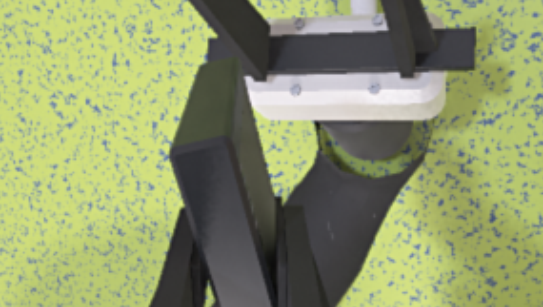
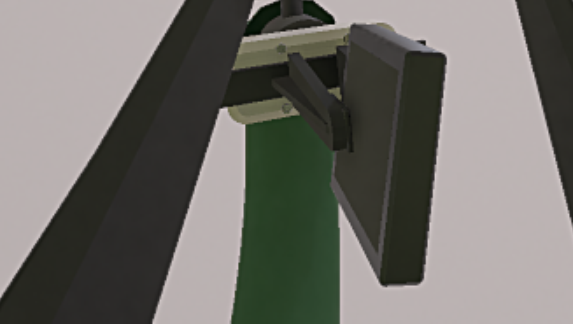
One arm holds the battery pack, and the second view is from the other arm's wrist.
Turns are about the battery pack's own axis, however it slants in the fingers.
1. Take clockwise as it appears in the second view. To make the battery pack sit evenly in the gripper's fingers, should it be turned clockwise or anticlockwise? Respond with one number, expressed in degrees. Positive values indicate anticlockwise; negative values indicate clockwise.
13
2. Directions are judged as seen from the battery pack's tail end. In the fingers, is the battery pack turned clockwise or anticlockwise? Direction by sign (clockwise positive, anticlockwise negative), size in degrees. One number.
-13
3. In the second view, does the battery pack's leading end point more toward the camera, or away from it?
toward
